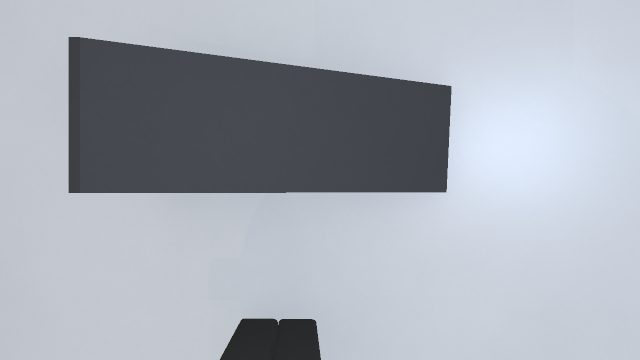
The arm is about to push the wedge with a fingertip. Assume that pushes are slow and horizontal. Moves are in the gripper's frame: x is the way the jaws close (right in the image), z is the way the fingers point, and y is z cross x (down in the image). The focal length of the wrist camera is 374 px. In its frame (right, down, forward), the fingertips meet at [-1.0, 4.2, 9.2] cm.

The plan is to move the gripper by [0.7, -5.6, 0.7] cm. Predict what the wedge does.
It slides, and turns counterclockwise by about 35° (seen from above).
